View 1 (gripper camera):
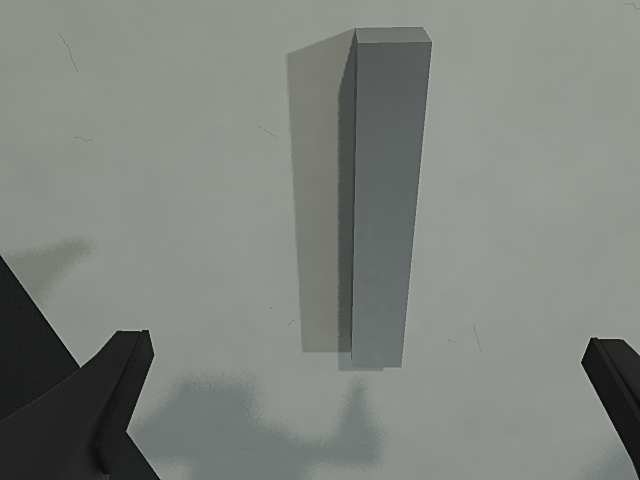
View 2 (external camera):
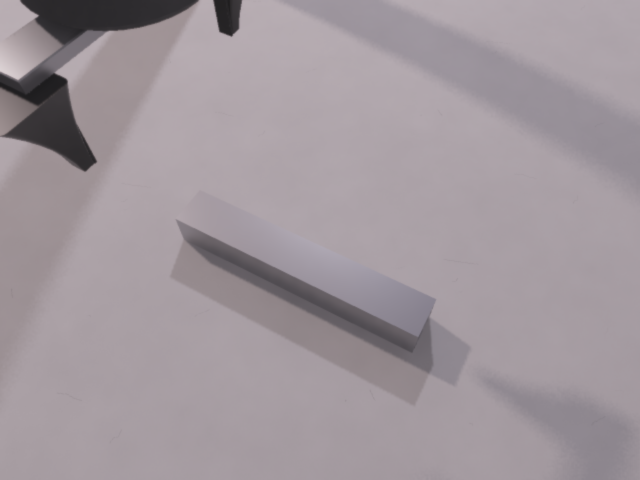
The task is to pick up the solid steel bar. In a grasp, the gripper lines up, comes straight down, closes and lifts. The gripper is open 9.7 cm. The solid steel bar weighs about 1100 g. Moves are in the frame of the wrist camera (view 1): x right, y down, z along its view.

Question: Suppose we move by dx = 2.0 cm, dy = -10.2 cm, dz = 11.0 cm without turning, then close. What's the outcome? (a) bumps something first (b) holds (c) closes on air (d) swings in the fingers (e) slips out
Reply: d

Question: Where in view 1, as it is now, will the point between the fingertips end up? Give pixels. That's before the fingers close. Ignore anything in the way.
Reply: (391, 58)

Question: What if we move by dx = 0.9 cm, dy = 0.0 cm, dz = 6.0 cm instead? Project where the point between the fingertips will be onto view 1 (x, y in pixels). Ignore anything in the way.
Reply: (378, 310)

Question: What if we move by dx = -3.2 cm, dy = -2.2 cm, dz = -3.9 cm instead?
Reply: (175, 250)

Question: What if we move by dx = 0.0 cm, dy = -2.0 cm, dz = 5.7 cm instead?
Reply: (352, 252)

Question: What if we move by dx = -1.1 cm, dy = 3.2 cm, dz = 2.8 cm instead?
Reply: (320, 439)
